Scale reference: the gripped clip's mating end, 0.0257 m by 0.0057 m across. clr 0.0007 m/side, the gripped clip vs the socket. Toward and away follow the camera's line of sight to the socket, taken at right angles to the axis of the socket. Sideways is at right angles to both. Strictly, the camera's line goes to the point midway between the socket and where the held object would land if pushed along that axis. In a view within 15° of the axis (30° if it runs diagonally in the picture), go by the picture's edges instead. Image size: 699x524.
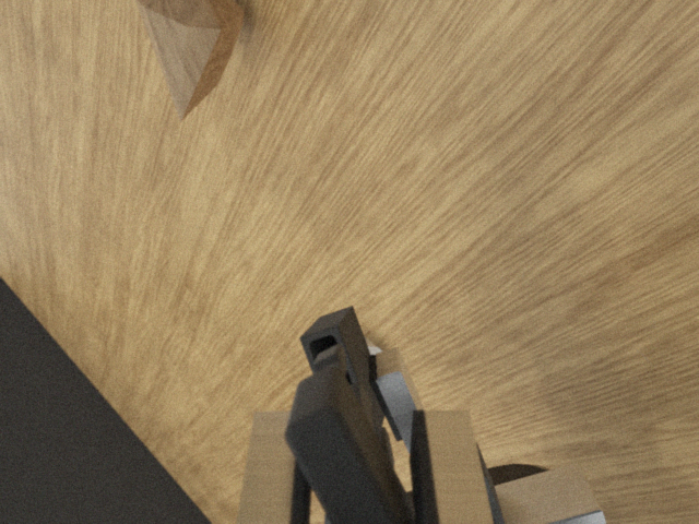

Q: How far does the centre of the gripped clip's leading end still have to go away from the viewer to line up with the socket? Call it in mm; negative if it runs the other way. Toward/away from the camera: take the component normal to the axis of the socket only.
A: 8
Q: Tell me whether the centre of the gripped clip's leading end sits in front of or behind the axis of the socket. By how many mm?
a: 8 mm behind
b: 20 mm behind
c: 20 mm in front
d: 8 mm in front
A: d
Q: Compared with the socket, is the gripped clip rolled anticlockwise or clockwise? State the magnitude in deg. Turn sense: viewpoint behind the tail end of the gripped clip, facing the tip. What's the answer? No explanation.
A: anticlockwise, 7°
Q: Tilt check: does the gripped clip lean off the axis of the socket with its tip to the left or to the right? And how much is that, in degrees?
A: left, 7°
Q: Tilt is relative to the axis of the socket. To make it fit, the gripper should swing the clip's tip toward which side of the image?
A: Right
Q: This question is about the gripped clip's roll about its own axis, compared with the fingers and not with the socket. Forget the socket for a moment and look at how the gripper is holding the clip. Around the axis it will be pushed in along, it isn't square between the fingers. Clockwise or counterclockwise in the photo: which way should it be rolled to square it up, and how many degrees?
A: clockwise, 27 degrees
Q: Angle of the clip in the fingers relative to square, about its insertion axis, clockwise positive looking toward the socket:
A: -27°
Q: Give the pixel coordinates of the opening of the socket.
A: (339,388)
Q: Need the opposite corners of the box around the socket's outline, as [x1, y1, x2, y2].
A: [307, 333, 371, 442]
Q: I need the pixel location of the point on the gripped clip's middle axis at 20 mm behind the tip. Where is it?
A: (354,431)
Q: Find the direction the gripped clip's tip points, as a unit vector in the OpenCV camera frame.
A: [0.00, -0.11, 0.99]
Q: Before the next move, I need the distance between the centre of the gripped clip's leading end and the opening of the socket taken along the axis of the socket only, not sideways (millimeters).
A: 22 mm
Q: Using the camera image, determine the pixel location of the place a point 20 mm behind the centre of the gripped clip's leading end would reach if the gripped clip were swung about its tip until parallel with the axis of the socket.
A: (339,429)
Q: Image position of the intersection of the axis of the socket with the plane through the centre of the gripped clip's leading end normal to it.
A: (323,418)
